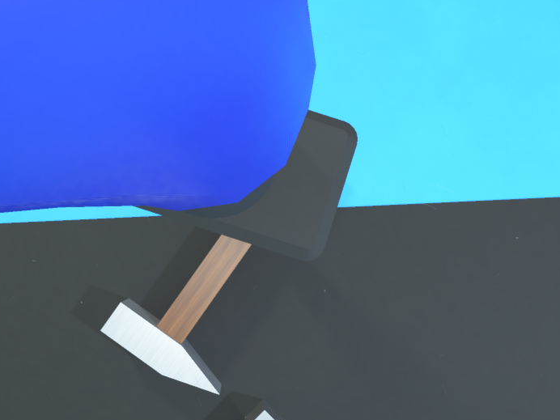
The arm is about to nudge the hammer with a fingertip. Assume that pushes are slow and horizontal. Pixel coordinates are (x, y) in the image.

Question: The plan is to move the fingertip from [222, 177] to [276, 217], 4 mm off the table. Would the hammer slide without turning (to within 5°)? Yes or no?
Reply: No
